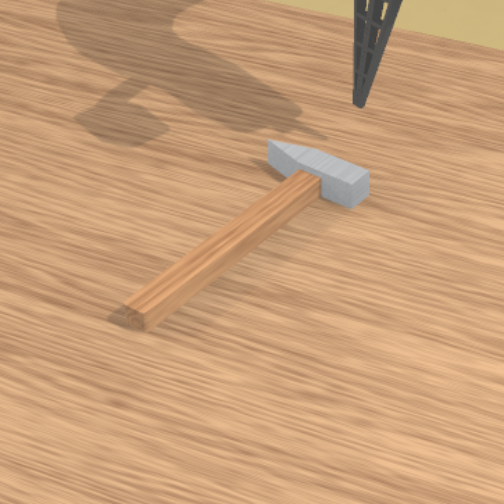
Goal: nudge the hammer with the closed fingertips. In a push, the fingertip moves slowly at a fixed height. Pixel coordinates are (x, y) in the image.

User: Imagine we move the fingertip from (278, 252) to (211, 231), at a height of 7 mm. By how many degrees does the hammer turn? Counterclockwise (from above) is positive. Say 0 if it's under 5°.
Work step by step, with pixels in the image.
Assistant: In the image, it goes mostly left.
The center of mass is at (310, 182).
The push's line passes below the center of mass.
Pushing left, below the center of mass, turns it clockwise.
Answer: -21
